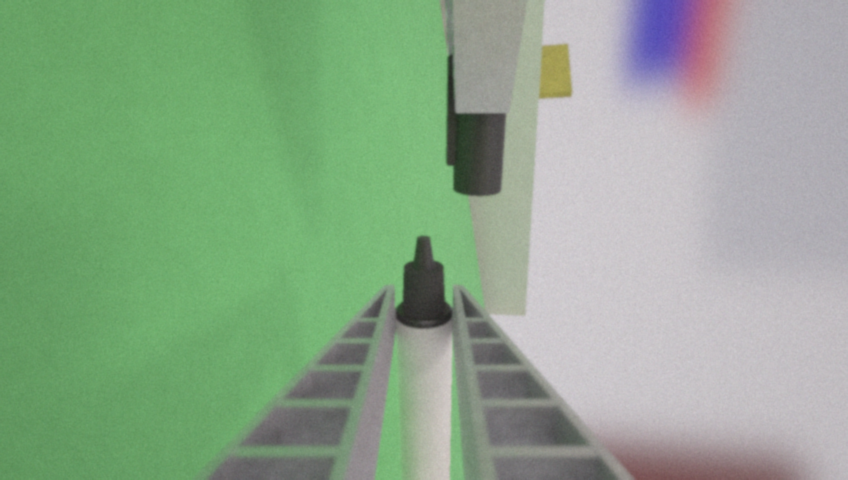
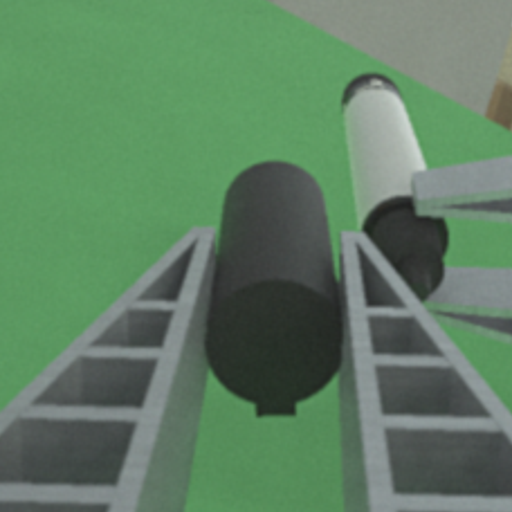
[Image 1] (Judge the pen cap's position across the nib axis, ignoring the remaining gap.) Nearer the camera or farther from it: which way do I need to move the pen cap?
Nearer the camera.
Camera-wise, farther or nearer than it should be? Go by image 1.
Farther
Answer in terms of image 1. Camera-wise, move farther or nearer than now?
Nearer
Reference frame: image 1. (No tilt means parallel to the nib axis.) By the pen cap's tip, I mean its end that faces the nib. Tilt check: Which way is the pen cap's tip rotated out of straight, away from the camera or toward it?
The tip is rotated 2° away from the camera.
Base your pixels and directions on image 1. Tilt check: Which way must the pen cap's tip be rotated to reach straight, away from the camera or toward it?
The tip must be rotated 2° toward the camera.
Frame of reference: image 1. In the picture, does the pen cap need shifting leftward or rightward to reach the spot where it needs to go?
It needs shifting leftward.
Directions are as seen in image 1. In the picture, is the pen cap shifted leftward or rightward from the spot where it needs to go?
It's shifted rightward.
